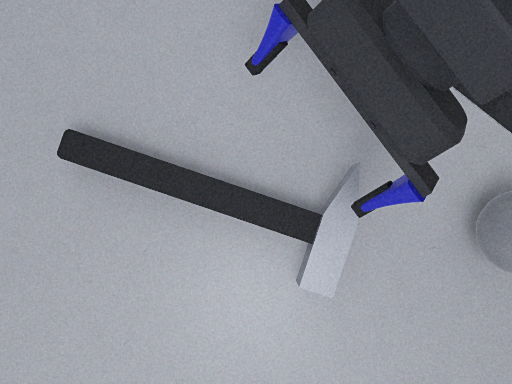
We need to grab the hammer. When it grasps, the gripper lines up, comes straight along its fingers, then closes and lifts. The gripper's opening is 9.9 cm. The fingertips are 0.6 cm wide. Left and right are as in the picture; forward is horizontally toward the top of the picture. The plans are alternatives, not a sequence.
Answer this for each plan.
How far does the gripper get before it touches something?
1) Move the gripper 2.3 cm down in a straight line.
All the way
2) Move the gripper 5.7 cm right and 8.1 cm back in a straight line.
All the way
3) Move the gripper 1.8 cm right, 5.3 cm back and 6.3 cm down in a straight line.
About 7.3 cm
